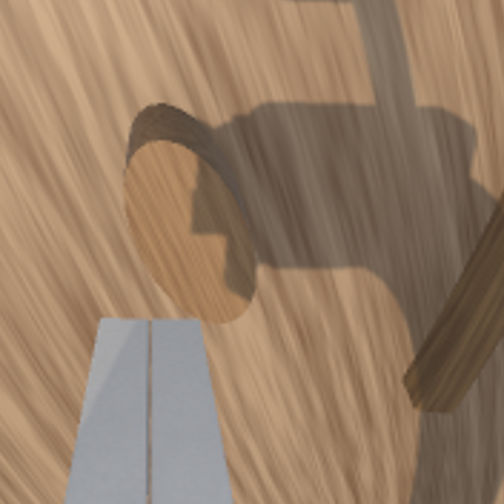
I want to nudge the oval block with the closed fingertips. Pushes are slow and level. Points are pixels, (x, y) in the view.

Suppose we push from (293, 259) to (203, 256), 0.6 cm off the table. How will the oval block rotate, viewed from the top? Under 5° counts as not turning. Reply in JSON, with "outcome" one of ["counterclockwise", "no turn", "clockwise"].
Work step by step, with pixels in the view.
In the view, it goes mostly left.
The center of mass is at (190, 214). Projected to the push's height, it's at (188, 199).
The push's line passes below the center of mass.
Pushing left, below the center of mass, turns it clockwise.
Answer: {"outcome": "clockwise"}
